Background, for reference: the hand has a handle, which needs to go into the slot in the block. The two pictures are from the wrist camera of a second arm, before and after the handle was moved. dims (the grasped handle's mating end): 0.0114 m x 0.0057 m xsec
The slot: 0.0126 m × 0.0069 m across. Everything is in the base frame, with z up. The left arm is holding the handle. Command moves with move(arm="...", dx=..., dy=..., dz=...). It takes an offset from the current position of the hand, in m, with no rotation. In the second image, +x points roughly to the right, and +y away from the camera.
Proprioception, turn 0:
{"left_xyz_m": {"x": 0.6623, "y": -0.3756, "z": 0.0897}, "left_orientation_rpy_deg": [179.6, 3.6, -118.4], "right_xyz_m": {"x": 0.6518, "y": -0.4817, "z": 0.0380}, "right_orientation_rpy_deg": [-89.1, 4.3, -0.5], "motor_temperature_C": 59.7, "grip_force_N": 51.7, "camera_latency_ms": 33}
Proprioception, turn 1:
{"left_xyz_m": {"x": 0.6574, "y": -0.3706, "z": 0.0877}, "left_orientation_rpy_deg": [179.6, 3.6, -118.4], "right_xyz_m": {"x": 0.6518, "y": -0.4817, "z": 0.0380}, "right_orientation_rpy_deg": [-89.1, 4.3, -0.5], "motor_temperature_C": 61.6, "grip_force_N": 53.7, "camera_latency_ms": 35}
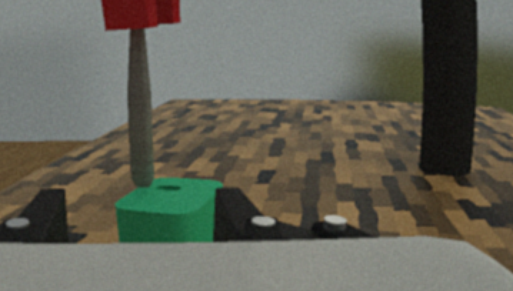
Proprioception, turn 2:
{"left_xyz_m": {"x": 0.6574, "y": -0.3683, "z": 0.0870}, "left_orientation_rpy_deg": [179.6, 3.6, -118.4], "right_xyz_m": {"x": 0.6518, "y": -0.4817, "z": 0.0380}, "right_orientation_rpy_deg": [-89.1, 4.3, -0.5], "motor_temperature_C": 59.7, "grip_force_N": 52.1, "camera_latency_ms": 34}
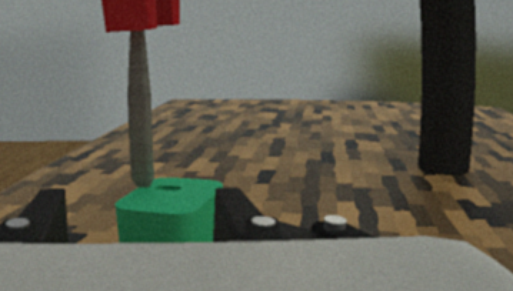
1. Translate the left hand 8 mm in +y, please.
move(arm="left", dx=0.0000, dy=0.0080, dz=0.0000)
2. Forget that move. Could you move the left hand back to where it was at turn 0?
move(arm="left", dx=0.0049, dy=-0.0073, dz=0.0027)
